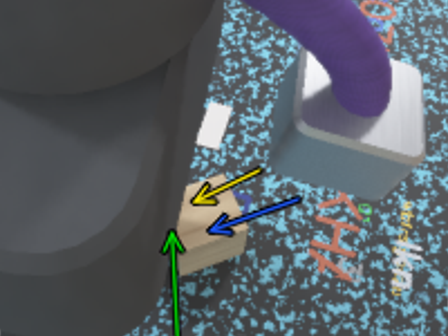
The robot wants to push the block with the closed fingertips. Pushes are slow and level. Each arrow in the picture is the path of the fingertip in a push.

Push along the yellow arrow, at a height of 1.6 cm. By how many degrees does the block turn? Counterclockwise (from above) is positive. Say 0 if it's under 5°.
52
